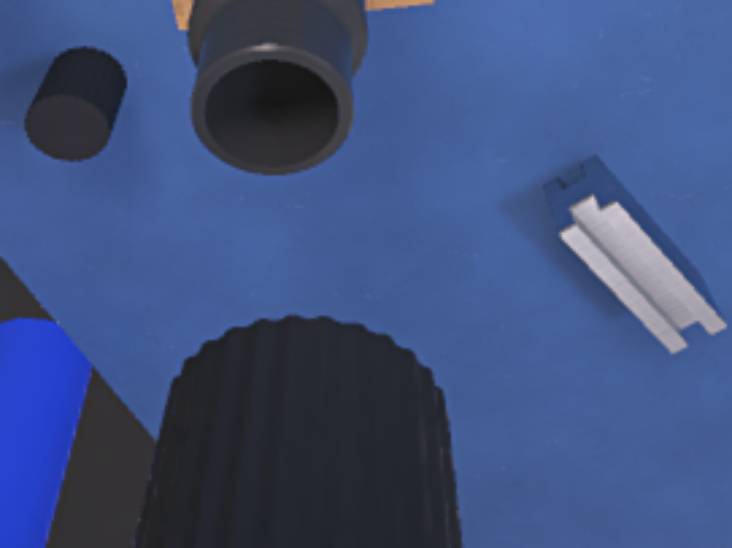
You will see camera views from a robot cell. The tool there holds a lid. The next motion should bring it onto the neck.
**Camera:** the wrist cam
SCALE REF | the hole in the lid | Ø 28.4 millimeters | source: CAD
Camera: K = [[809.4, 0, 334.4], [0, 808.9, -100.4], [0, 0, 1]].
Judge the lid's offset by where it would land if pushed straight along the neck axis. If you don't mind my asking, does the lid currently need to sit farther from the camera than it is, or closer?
closer
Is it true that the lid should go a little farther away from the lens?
No
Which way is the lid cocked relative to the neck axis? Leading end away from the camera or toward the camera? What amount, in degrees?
away, 3°
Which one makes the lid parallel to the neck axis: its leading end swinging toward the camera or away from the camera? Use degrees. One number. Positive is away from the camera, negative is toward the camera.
-3
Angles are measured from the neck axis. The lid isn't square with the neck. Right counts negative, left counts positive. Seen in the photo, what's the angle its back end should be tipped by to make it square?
-3°
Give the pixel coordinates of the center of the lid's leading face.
(306, 419)
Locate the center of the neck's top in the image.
(272, 115)
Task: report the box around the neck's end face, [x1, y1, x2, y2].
[192, 49, 350, 175]
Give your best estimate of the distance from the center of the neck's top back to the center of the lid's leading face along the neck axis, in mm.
47.6 mm
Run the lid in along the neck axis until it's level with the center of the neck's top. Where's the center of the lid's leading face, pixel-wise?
(310, 135)
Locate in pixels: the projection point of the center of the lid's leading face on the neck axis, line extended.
(250, 395)
